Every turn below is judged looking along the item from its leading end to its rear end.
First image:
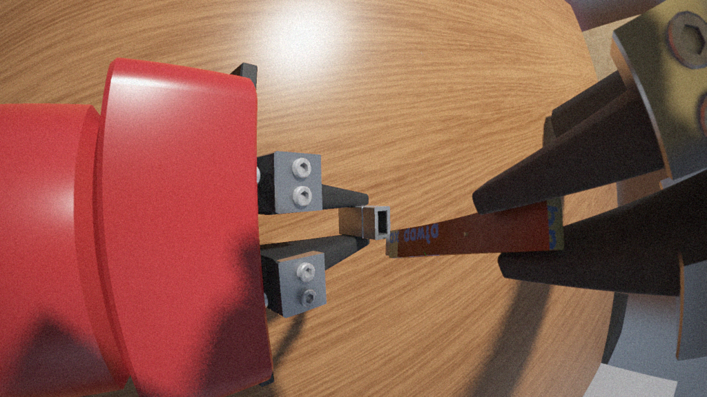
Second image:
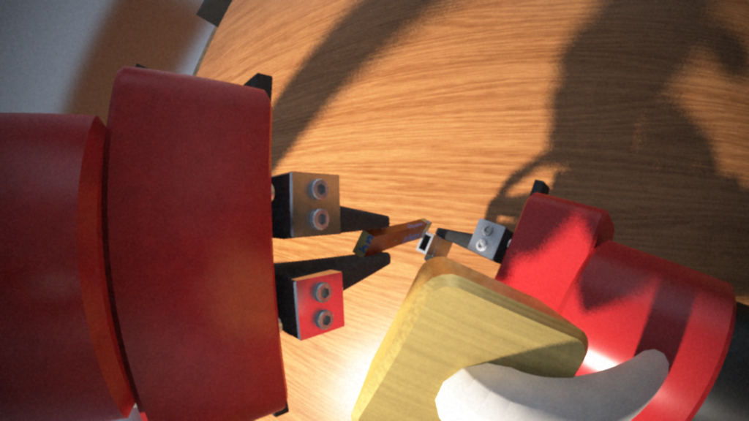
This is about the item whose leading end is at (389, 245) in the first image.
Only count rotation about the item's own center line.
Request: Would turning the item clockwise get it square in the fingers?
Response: yes
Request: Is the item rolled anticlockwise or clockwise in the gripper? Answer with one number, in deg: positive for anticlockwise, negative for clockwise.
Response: 31
